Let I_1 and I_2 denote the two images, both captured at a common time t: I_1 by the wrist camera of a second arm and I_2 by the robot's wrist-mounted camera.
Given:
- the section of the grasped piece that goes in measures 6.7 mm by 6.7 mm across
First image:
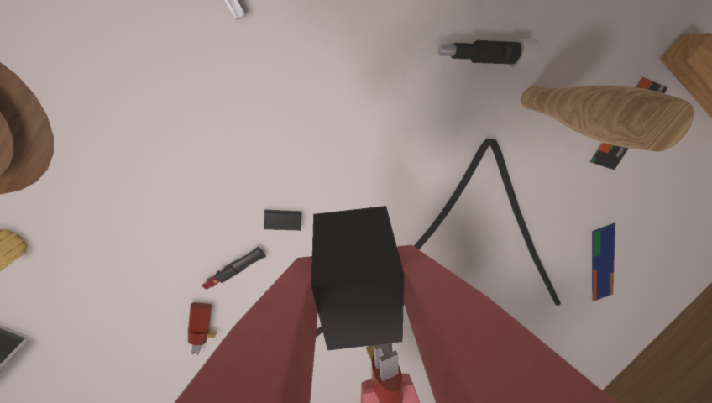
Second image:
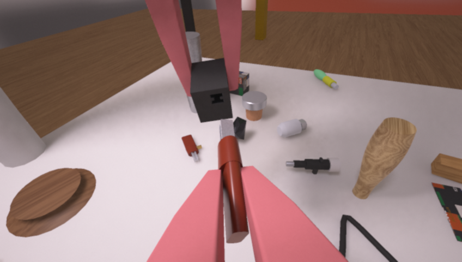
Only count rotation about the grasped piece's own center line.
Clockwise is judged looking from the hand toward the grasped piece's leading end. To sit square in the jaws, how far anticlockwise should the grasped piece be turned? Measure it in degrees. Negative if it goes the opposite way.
13
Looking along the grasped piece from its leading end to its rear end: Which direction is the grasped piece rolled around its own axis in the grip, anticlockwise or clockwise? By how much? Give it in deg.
13° anticlockwise
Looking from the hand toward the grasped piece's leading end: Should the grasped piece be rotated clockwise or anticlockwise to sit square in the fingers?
anticlockwise
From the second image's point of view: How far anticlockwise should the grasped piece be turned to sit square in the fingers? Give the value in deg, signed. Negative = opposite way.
13
